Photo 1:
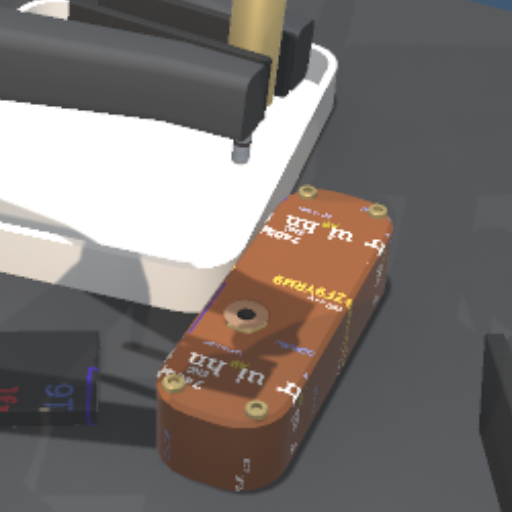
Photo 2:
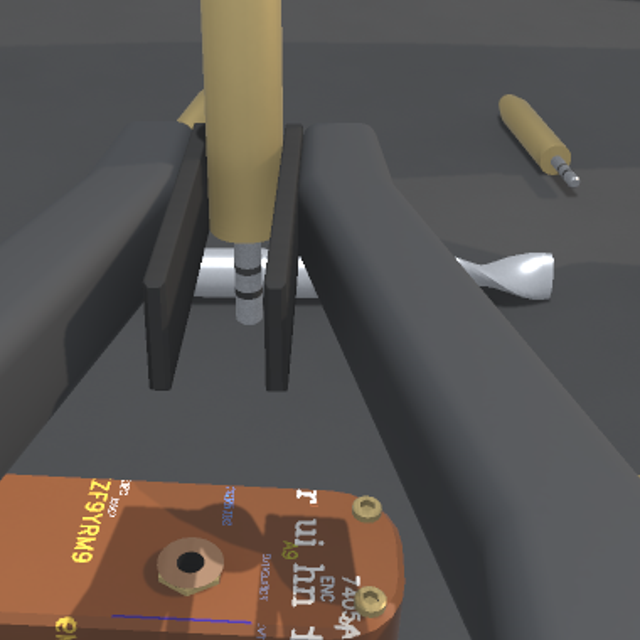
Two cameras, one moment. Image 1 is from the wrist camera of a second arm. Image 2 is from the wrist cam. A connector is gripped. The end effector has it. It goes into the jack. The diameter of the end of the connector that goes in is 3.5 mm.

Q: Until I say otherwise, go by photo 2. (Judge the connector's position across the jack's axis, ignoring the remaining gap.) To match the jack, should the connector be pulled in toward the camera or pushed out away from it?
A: Pushed out
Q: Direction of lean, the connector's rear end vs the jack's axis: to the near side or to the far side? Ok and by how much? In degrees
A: far side, 3 degrees
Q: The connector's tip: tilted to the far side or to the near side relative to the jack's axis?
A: near side
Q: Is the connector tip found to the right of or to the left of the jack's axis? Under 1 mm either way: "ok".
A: right
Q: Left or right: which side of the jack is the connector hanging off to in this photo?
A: right
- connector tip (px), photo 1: (239, 161)
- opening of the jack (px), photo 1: (246, 314)
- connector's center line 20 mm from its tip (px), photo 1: (251, 68)
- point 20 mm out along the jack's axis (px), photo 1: (250, 240)
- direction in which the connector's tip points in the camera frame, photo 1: [-0.12, 0.79, 0.59]
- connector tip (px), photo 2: (249, 320)
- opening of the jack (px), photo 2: (190, 562)
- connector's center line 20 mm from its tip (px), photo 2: (245, 183)
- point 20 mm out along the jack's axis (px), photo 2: (192, 455)
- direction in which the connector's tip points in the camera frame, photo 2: [0.00, 0.93, 0.37]
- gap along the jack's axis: 43.5 mm
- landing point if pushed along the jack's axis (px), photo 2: (238, 566)
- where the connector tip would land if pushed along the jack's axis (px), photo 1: (231, 333)
